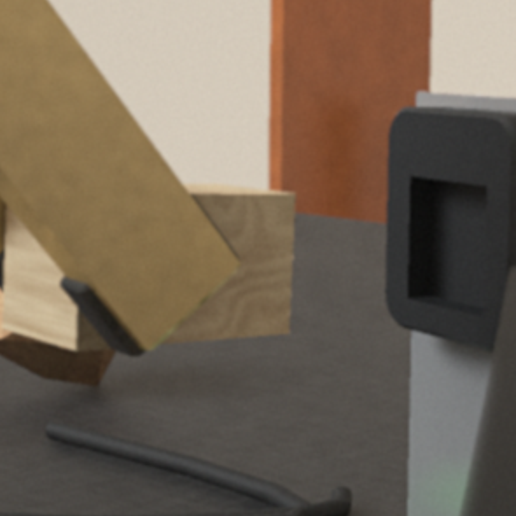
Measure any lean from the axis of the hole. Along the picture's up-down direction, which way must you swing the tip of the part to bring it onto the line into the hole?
Upward
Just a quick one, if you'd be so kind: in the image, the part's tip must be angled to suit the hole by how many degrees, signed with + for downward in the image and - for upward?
-2°
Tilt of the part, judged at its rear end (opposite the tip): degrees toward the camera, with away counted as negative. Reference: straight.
6°
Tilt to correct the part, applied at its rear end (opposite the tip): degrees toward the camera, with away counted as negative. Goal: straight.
-6°
